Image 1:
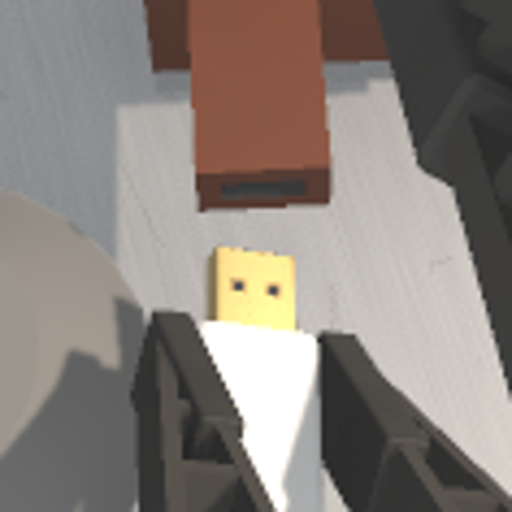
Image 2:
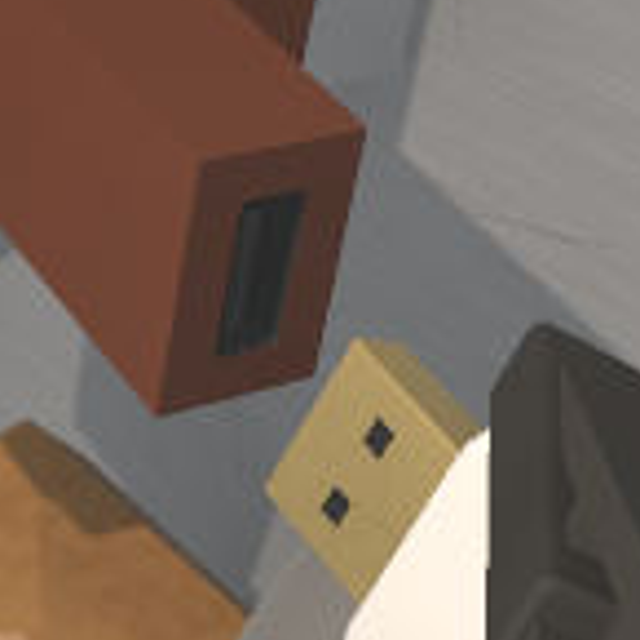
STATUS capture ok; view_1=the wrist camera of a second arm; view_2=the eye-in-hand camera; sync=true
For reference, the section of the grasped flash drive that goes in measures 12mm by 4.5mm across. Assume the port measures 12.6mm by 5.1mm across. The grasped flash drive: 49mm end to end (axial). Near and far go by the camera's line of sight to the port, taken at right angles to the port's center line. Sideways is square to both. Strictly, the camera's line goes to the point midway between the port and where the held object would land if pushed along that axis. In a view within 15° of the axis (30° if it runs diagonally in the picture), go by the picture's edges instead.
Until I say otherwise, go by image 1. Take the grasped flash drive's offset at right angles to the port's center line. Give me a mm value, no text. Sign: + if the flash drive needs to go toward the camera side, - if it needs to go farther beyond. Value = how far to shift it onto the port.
-1.5

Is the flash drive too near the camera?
Yes

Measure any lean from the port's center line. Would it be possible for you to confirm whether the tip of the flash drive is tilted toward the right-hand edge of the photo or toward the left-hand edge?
It is tilted toward the right-hand edge.

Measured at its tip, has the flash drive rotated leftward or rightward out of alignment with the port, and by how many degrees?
Rightward, 2°

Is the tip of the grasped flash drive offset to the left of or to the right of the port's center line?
Left

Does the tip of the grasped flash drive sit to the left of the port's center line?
Yes

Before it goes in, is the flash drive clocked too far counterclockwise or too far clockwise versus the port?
clockwise

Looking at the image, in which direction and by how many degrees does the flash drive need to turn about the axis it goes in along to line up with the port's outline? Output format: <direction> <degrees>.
counterclockwise 21
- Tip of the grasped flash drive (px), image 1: (250, 257)
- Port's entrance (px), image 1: (263, 189)
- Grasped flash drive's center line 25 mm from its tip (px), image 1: (253, 426)
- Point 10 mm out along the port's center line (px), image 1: (267, 251)
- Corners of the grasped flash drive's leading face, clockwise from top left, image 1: (216, 244), (295, 256), (283, 268), (206, 257)
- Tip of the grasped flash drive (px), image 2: (331, 415)
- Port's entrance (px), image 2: (260, 275)
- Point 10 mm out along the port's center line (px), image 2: (345, 366)
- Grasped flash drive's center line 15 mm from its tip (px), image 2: (472, 575)
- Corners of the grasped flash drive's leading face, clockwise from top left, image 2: (353, 334), (403, 341), (310, 491), (260, 488)
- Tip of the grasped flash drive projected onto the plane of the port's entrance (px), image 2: (235, 311)
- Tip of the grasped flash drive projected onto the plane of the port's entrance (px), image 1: (246, 186)

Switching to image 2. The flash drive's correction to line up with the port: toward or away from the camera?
Toward
